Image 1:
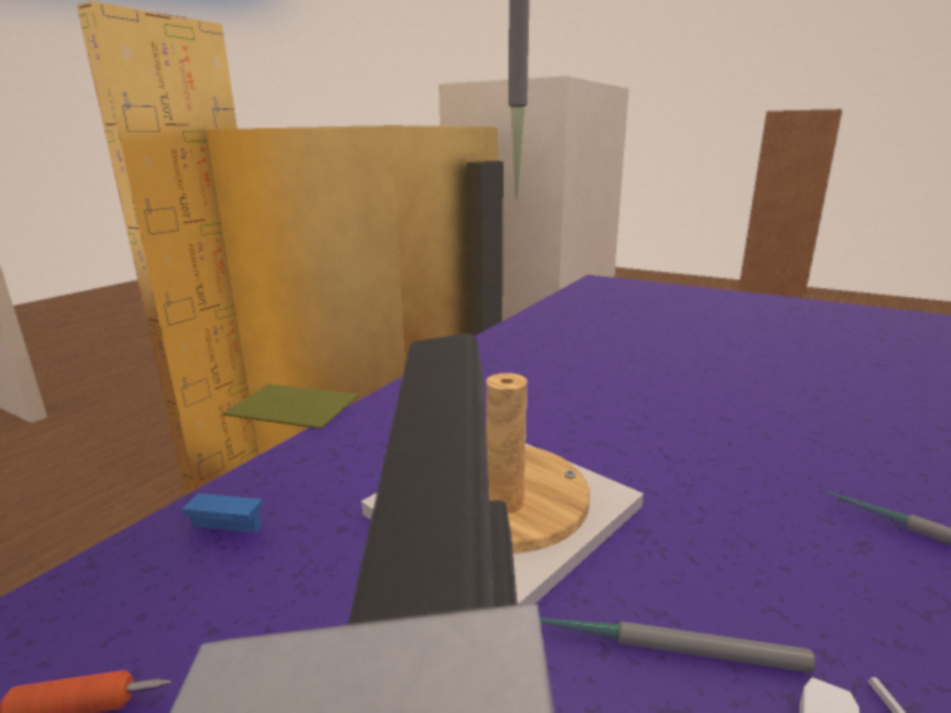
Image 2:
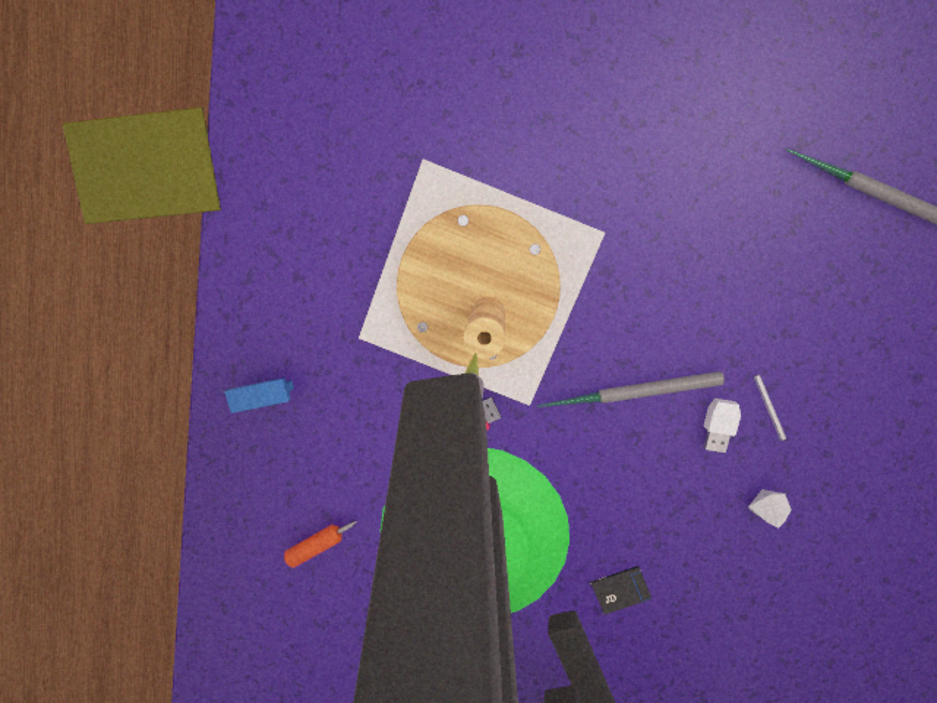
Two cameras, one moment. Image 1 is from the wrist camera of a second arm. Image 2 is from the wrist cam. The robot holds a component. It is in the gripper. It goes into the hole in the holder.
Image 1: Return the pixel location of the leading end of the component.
(516, 199)

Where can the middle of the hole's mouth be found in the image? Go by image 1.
(506, 381)

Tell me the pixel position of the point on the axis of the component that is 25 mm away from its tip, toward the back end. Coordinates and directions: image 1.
(517, 138)

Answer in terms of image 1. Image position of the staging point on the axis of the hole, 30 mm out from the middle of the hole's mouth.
(507, 319)

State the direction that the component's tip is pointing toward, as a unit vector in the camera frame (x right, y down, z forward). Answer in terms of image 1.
[0.01, 0.93, 0.36]

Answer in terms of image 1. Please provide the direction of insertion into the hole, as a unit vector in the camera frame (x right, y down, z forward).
[0.01, 0.93, 0.36]

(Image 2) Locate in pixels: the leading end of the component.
(475, 354)

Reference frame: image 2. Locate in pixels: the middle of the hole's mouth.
(484, 338)

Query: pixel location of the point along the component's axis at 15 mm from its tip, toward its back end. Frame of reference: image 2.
(473, 365)

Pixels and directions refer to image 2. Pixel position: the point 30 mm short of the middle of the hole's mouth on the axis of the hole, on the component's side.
(482, 353)

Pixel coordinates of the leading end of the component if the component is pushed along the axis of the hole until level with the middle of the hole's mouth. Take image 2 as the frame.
(483, 313)

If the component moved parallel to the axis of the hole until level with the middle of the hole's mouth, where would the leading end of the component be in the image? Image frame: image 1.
(513, 372)

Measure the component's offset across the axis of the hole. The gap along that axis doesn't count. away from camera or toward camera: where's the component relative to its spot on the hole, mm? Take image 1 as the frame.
away from camera, 11.0 mm

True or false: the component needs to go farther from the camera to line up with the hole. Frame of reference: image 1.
False

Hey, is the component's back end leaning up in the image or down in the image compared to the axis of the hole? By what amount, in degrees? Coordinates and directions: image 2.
0°
